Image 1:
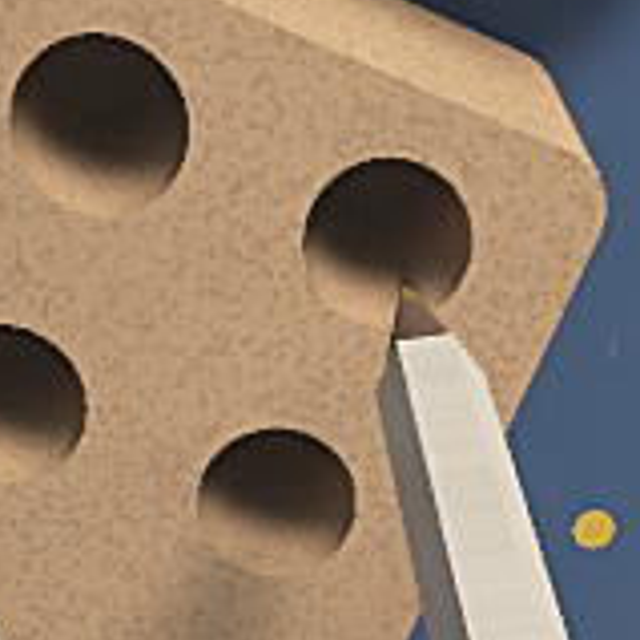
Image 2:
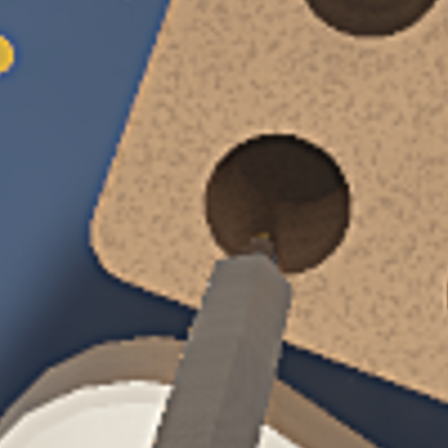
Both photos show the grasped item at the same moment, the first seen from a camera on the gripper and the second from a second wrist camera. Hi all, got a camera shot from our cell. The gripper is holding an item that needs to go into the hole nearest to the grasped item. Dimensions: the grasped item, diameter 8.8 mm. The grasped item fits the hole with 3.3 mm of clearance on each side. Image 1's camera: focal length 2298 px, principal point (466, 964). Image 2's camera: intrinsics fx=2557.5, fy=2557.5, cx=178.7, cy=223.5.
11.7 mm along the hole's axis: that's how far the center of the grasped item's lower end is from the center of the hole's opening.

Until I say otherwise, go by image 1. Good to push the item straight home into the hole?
Yes. It's lined up and straight, so push it straight in.
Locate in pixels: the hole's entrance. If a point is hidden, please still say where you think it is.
(387, 243)
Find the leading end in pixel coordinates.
(405, 291)
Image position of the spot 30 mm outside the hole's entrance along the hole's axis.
(422, 375)
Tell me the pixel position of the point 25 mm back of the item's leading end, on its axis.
(436, 409)
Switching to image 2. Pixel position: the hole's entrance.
(277, 205)
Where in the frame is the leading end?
(264, 236)
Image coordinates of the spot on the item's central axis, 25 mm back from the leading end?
(242, 312)
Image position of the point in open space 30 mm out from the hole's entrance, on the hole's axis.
(253, 289)
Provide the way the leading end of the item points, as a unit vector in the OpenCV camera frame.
[0.11, -0.27, 0.96]
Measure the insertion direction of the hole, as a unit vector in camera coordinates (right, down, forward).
[0.11, -0.27, 0.96]
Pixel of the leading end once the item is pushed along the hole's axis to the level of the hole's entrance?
(273, 205)
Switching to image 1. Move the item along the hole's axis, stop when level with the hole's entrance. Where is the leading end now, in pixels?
(392, 243)
